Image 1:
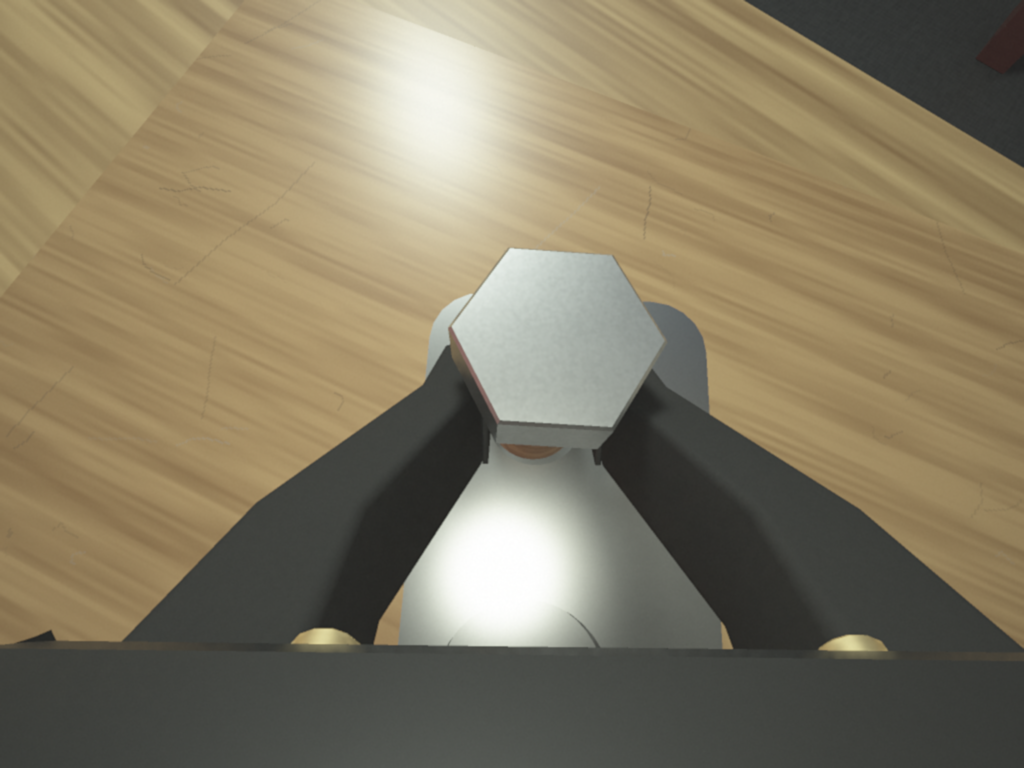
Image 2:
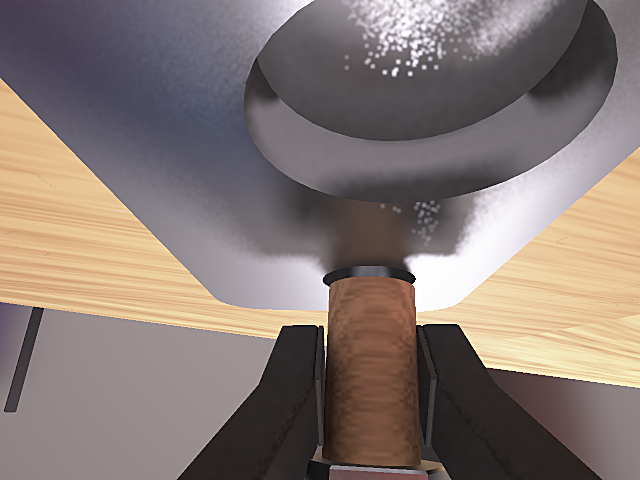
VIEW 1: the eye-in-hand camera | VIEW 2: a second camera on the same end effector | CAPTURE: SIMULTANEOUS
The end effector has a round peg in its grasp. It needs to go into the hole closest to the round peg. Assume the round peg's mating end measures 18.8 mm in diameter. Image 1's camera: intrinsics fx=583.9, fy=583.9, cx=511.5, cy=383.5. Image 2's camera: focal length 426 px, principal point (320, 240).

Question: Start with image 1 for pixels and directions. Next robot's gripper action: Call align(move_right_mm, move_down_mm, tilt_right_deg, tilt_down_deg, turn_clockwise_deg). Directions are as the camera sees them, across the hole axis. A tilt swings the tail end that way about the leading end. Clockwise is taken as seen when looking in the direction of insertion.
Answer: align(0.6, -0.1, -2, 0, 0)
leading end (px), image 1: (532, 416)
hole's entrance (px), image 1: (534, 418)
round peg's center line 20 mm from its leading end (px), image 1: (541, 389)
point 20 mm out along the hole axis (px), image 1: (540, 392)
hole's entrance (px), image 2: (368, 280)
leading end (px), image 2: (371, 289)
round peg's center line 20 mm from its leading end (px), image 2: (371, 384)
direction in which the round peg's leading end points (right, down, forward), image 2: [0.05, -0.92, 0.38]
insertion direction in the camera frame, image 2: [0.02, -0.92, 0.38]
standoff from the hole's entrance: 2 mm
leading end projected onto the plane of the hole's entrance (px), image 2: (371, 280)
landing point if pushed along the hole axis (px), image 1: (532, 419)
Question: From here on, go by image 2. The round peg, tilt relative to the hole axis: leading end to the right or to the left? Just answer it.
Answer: right
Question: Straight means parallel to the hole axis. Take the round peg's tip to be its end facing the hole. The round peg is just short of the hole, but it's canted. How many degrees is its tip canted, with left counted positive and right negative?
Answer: -2°
